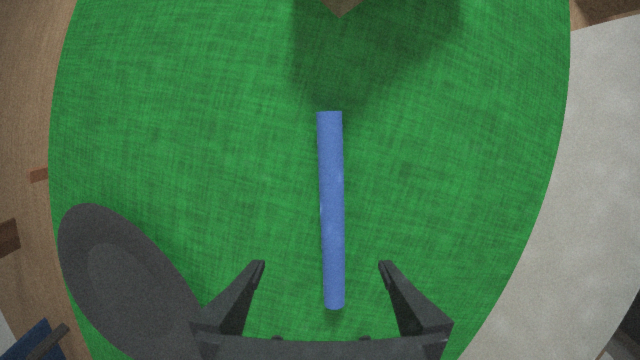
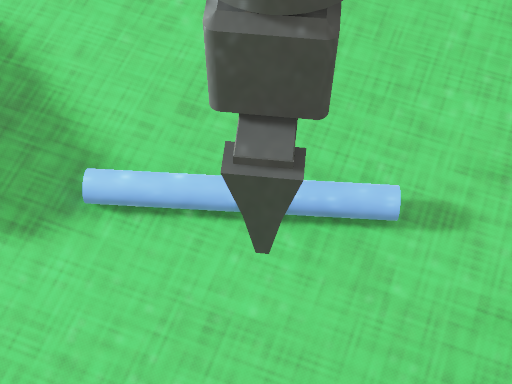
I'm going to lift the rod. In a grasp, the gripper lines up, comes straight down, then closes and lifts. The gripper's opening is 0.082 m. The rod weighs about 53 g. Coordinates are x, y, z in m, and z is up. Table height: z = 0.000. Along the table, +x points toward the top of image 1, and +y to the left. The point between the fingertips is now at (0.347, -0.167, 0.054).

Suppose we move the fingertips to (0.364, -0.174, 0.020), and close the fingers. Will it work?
No.
